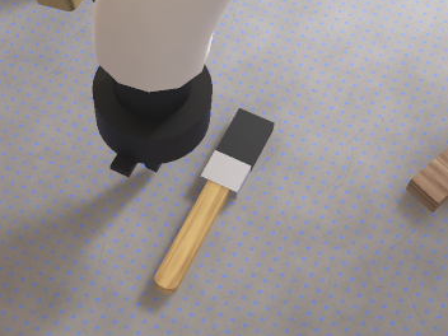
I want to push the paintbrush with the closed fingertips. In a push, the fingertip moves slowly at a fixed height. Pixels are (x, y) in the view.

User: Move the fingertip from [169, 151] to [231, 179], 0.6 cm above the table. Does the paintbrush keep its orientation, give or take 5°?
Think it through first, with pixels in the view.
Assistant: In the view, it goes mostly right.
The center of mass is at [216, 190].
The push's line passes above the center of mass.
Pushing right, above the center of mass, turns it clockwise.
Answer: No.
